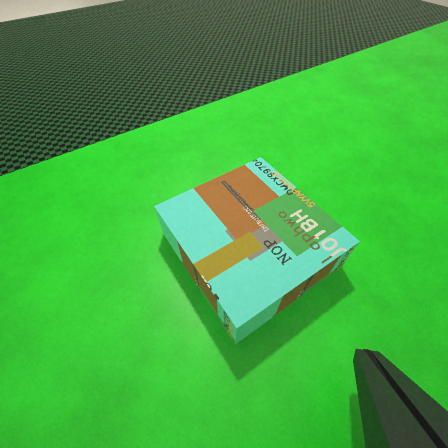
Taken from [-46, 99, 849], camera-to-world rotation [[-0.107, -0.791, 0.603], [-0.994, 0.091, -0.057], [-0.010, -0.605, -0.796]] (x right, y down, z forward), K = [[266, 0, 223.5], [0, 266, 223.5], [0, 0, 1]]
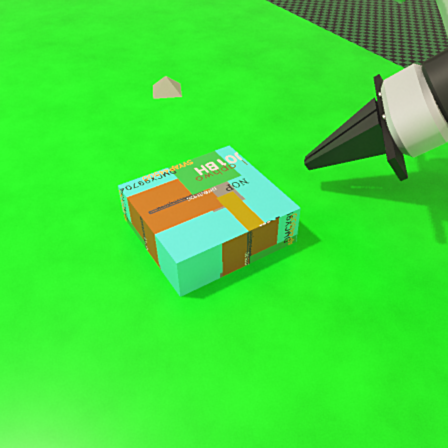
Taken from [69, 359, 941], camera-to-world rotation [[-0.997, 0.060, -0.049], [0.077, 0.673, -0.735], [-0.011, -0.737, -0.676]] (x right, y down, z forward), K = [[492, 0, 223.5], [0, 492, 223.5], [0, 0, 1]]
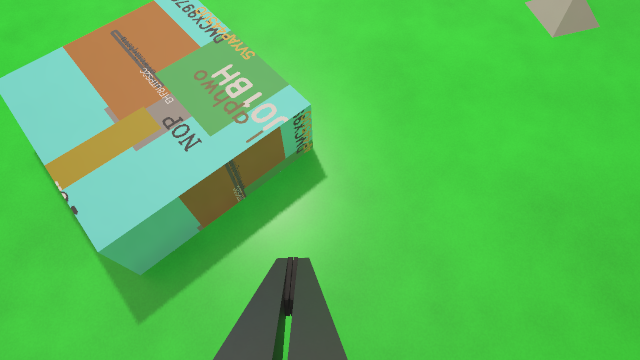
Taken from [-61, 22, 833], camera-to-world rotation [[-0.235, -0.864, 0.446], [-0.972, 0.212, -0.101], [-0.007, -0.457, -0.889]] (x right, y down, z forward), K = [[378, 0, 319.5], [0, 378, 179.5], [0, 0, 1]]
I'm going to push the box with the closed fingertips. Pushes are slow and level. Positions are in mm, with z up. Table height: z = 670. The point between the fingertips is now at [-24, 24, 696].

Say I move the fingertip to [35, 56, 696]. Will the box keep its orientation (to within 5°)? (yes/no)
yes

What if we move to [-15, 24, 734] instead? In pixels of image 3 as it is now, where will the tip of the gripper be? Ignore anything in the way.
[278, 199]

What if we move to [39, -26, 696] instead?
[373, 103]
